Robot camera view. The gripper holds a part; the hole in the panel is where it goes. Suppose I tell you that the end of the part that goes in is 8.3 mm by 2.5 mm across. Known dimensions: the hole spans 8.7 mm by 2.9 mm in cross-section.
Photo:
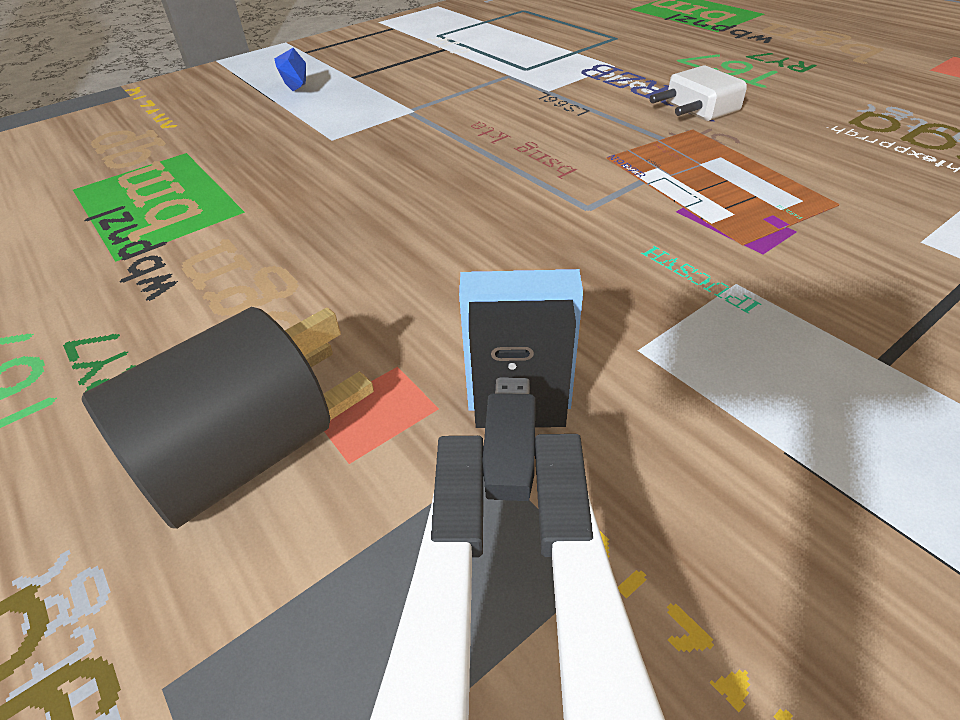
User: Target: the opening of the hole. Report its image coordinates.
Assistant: [512, 353]
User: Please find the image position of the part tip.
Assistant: [512, 380]
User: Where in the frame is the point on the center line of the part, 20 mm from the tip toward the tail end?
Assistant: [509, 448]
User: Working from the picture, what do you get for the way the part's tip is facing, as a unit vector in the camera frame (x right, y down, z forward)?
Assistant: [0.08, -0.71, 0.70]
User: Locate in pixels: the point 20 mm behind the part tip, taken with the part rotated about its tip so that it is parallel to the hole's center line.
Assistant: [515, 447]
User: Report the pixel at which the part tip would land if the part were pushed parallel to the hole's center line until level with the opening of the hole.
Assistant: [512, 359]
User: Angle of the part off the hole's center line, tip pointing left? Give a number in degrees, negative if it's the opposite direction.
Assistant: -4
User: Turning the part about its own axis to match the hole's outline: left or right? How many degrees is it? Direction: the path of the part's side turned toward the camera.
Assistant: 1 degree right
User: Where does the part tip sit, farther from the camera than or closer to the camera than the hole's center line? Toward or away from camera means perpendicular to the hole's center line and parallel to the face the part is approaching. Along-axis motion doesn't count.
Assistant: Farther
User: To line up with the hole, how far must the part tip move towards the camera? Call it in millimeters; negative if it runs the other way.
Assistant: 2.2
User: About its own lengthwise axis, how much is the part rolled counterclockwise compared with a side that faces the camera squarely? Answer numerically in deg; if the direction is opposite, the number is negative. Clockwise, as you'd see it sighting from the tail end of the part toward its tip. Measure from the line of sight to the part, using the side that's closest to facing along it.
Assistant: 3
